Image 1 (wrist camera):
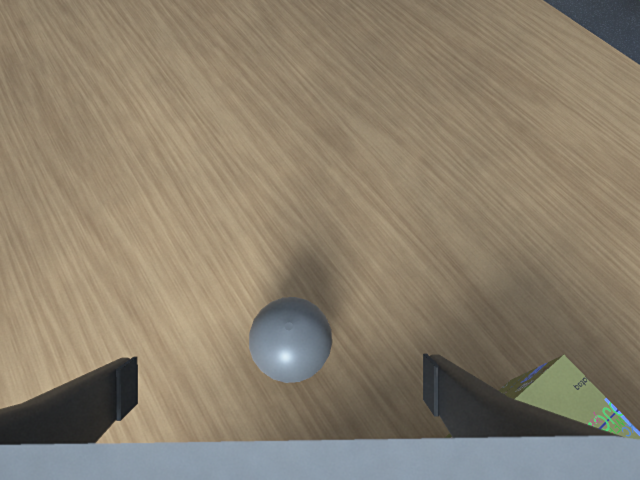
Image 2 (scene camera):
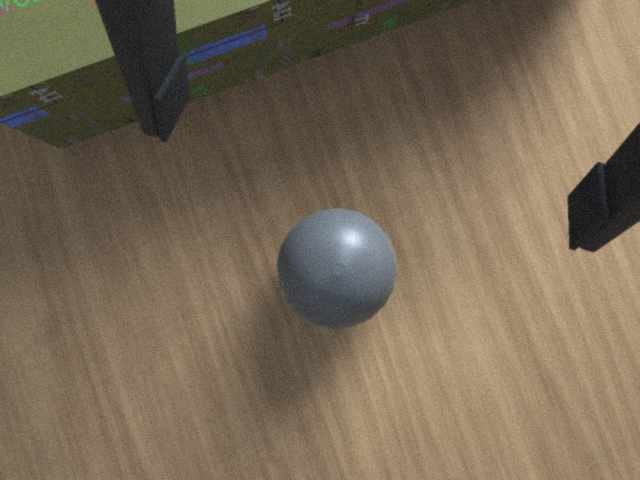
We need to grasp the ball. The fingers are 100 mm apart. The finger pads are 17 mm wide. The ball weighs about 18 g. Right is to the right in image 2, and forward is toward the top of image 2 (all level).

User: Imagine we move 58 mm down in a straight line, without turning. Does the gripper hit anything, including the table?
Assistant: Yes.
